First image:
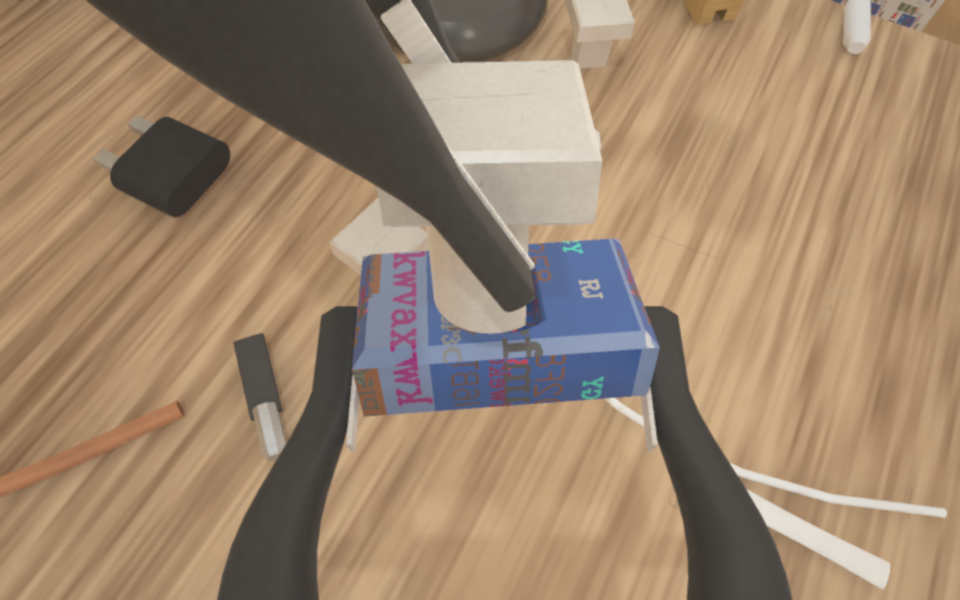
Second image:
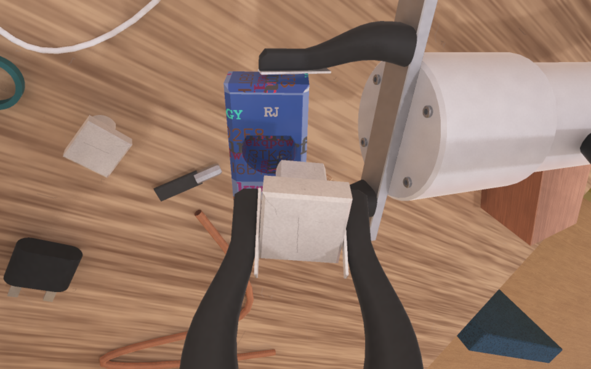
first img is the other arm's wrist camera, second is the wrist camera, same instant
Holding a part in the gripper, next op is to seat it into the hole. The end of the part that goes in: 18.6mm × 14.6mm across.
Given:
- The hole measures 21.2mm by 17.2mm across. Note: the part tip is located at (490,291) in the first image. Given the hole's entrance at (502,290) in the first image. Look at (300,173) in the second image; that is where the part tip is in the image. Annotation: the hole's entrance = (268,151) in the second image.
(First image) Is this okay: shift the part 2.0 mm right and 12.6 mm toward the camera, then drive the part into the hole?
Not yet. That move goes the wrong way. Roll the part 4.7° counterclockwise, as seen from its back end. Move the part 2.0 mm right and 12.6 mm away from the camera. Then guide it straight in.
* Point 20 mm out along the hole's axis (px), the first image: (501,202)
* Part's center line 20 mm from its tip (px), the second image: (301,206)
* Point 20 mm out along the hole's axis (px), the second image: (266,179)
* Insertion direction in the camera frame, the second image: [-0.01, -0.56, 0.83]
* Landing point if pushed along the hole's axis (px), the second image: (300,158)
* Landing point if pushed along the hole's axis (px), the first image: (491,339)
